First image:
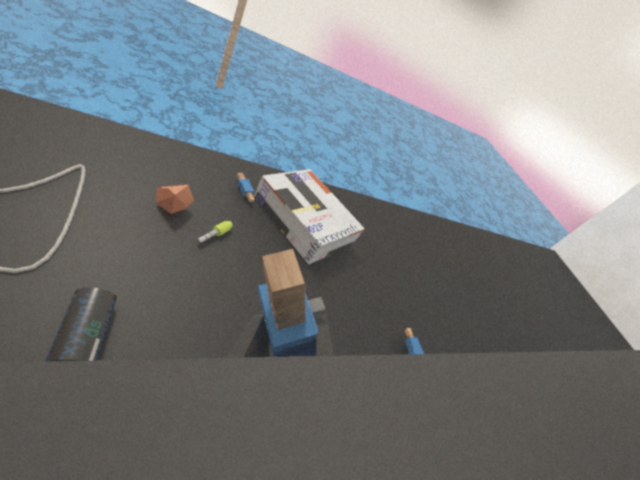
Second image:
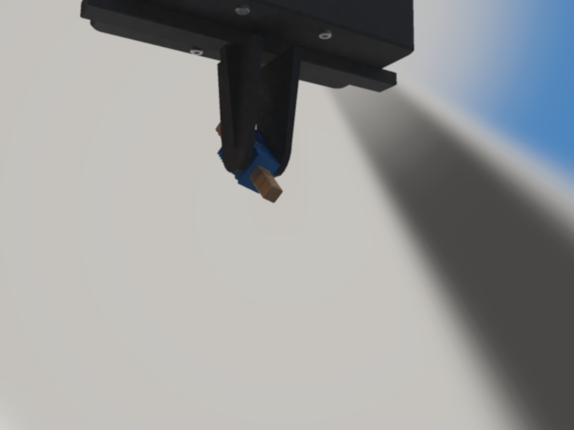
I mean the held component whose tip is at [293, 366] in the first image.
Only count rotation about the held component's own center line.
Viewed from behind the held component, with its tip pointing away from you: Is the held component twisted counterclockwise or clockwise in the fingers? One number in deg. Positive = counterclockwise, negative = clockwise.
17
